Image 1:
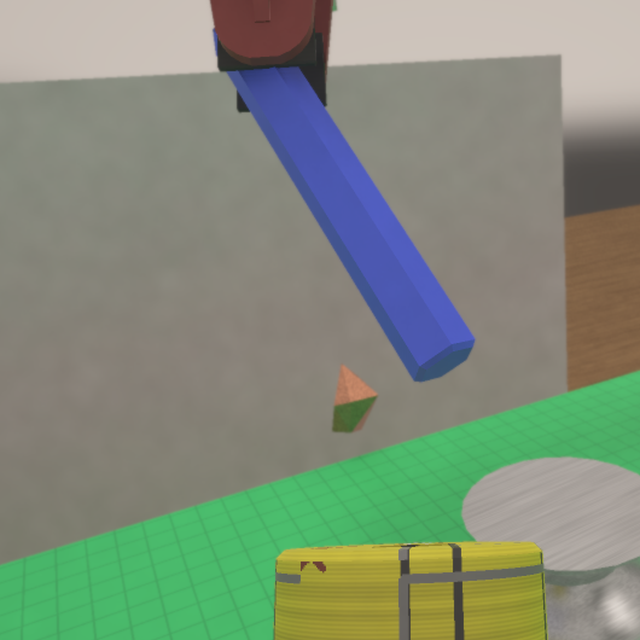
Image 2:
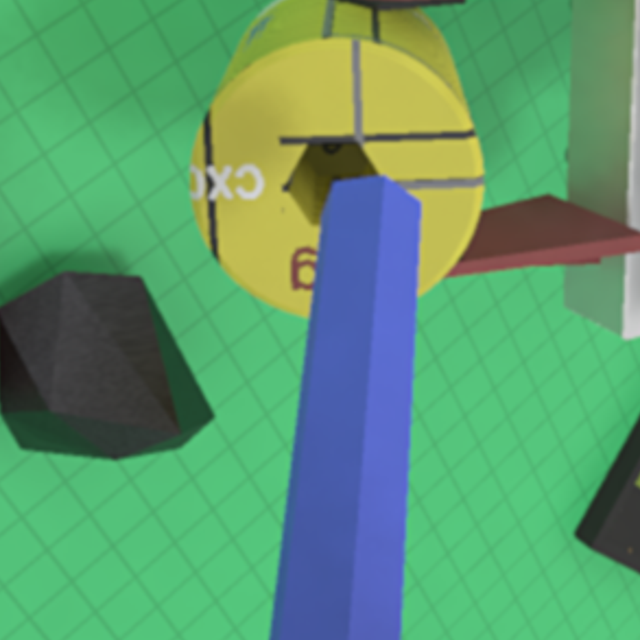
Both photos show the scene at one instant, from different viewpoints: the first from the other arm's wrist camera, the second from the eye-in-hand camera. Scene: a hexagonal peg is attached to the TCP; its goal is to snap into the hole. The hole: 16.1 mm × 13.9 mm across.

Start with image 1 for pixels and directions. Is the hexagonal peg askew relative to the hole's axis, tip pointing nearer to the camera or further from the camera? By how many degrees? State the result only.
6° nearer
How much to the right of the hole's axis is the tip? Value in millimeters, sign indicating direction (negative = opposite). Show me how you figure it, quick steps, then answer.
Tip at (447, 364), hole at (411, 545)
Gap along the axis ≈ 32.1 mm
Pushed straight in, it lands at (452, 545)
Its miss has a component of 41.0 px to the right
Scale that way ≈ 5.65 px/mm
Offset = 41.0 / 5.65 = 7.3 mm
Answer: 7.3
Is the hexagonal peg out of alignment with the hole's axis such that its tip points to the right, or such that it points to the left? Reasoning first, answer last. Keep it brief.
Tip at (447, 364)
50 mm back along its center line: (321, 164)
If it were straight, that would be at (440, 123)
The difference has a component of 120.0 px to the left
At about 4.92 px/mm, that's 120.0 / 4.92 = 24.4 mm
Its back end leans asin(24.4 / 50) = 29° that way, so its tip points to the right
Answer: right
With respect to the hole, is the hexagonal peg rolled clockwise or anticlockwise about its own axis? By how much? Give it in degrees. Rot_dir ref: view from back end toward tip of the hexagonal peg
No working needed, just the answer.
13° anticlockwise
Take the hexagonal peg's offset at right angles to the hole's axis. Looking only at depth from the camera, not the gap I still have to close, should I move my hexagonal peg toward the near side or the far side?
Toward the far side.
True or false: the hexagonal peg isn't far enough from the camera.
True
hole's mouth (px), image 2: (334, 184)
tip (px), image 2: (371, 203)
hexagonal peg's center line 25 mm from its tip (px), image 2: (358, 359)
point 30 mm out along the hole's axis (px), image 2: (330, 250)
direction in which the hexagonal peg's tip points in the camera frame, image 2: [0.06, -0.65, 0.76]
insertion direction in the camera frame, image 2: [-0.01, -0.20, 0.98]
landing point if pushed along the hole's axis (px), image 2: (370, 139)
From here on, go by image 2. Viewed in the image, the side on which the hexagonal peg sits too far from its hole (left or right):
Right
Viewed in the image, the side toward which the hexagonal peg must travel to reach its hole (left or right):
Left
